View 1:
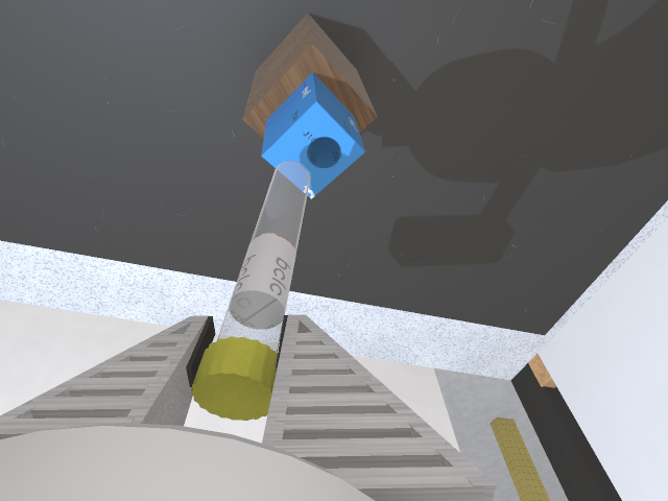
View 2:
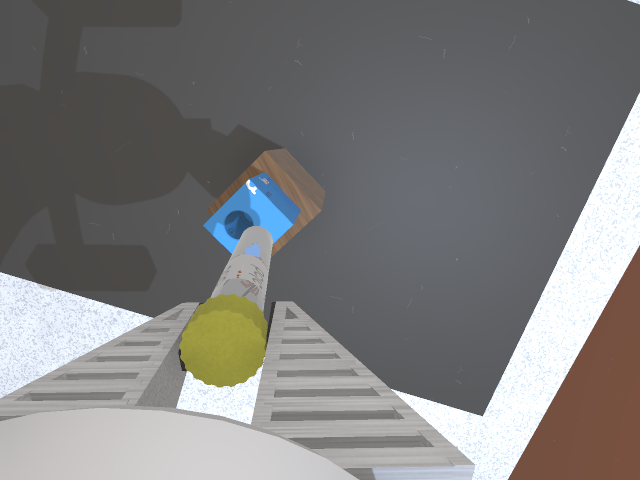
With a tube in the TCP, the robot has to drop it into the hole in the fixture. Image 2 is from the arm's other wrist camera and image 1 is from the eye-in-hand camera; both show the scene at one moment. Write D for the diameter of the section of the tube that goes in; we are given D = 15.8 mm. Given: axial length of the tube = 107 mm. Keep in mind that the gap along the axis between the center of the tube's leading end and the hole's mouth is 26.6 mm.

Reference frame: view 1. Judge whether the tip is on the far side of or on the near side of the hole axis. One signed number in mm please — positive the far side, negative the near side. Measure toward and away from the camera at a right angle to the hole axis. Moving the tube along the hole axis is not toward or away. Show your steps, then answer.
View 1: tip at (292, 176), hole at (324, 153)
View 2: tip at (256, 241), hole at (238, 225)
Let g be the gap along the axis, d the offset away from view 1's camera, and s the offset to the right in view 1
s ≈ -15.4 mm
In view 1 it looks 7.6 mm out along the axis: 0.42 g + 0.9 d + 0.08 s = 7.6
In view 2 it looks -1.6 mm out along the axis: 0.31 g - 0.59 d + 0.74 s = -1.6
Solving: g = 26.6 mm, d = -2.6 mm
=> -2.6

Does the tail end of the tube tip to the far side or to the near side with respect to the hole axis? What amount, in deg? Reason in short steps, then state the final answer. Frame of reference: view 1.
Tip at (292, 176)
50 mm back along its center line: (273, 246)
If it were straight, that would be at (291, 245)
The difference has a component of 0.8 px to the far side
At about 2.35 px/mm, that's 0.8 / 2.35 = 0.3 mm
Its tail end leans asin(0.3 / 50) = 0° that way
=> 0°

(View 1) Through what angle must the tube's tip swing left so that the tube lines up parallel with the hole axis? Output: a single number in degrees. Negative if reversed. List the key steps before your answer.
Tip at (292, 176)
50 mm back along its center line: (273, 246)
If it were straight, that would be at (291, 245)
The difference has a component of 18.3 px left
At about 2.95 px/mm, that's 18.3 / 2.95 = 6.2 mm
Its tail end leans asin(6.2 / 50) = 7° that way, so its tip points right
=> 7

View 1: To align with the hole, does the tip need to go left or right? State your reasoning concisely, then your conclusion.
Tip at (292, 176), hole at (324, 153)
Gap along the axis ≈ 26.6 mm
Pushed straight in, it lands at (292, 150)
Its miss has a component of 31.5 px left
Scale that way ≈ 2.05 px/mm
Offset = 31.5 / 2.05 = 15.4 mm
=> Right
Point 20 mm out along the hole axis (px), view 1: (326, 172)
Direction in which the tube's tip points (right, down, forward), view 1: [0.05, -0.62, 0.78]
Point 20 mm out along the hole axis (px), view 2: (229, 233)
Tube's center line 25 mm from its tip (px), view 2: (252, 254)
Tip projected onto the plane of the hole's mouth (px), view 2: (266, 229)
